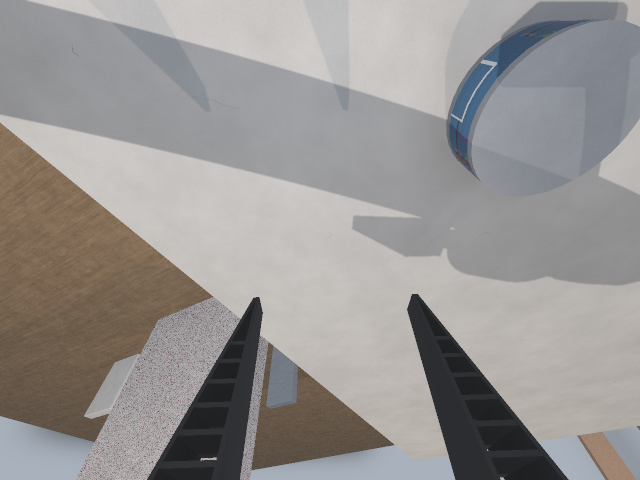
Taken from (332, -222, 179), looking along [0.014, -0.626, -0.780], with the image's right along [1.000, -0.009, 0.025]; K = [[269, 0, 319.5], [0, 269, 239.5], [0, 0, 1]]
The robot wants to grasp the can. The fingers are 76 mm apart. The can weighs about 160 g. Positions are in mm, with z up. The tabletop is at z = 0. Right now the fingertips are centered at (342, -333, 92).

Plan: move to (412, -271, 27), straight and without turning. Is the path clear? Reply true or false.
false
